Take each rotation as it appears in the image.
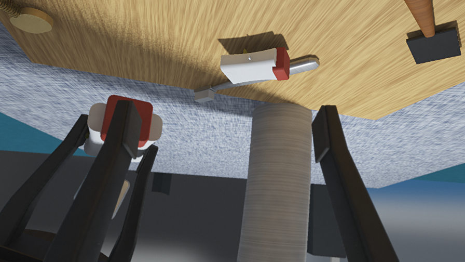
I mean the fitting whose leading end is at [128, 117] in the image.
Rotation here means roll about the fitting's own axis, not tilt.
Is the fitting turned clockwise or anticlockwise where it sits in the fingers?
anticlockwise
